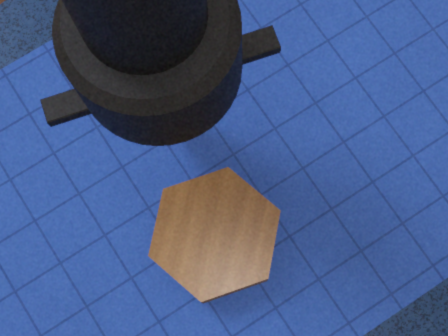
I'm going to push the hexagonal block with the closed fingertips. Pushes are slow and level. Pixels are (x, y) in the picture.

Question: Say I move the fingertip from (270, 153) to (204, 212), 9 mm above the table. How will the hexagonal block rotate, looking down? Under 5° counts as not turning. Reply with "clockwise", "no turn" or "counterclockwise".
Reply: counterclockwise
